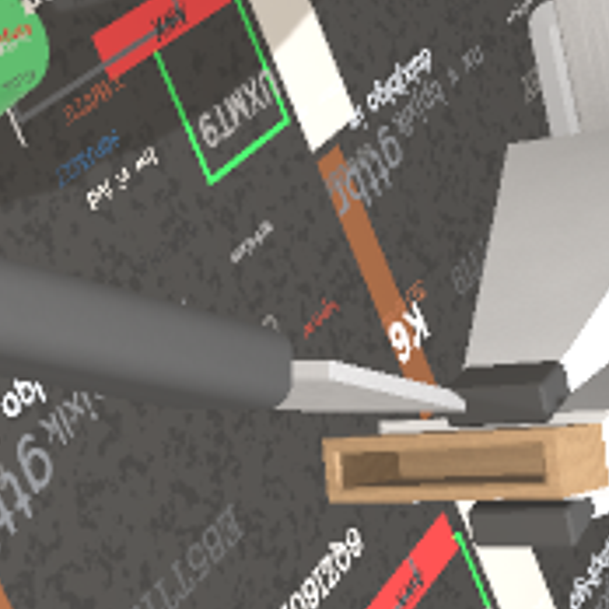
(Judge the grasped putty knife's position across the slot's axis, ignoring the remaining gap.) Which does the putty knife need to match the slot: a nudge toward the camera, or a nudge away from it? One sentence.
It needs a nudge toward the camera.

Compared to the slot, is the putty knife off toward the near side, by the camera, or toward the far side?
Toward the far side, 2.3 mm.

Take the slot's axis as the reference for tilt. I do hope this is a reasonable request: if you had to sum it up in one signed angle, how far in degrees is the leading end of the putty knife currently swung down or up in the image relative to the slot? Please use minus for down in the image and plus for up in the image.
-8.2°

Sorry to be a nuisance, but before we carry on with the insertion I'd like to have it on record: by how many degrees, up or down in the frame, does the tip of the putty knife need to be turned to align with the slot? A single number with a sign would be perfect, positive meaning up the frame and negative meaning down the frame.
+8.2°

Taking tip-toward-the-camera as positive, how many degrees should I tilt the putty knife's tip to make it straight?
-5.9 degrees

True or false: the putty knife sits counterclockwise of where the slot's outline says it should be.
False.

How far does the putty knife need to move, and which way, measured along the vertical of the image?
7.7 mm toward the bottom
